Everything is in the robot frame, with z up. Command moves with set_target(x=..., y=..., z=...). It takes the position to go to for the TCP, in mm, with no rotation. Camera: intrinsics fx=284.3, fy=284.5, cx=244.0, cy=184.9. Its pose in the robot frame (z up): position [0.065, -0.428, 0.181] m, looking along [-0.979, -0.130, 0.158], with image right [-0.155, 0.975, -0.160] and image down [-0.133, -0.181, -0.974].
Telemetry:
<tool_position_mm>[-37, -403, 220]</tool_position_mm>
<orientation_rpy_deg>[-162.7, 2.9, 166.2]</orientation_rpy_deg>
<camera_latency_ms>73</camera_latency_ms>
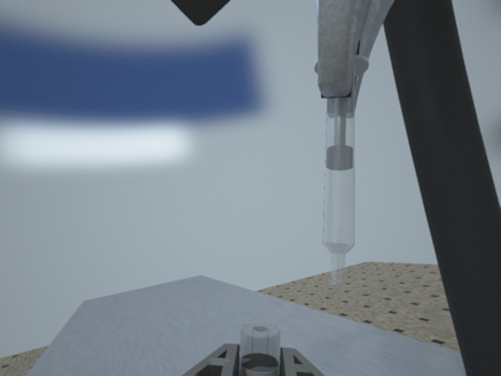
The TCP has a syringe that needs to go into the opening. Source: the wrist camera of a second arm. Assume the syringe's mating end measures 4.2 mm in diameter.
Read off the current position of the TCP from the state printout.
[-37, -403, 220]

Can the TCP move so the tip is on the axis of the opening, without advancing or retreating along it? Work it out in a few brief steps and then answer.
Now at [-37, -403, 220]
Move by [-7, -23, 5]
x: -37 - 7 = -44
y: -403 - 23 = -426
z: 220 + 5 = 225
Answer: set_target(x=-44, y=-426, z=225)

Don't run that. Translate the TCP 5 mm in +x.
set_target(x=-32, y=-403, z=220)
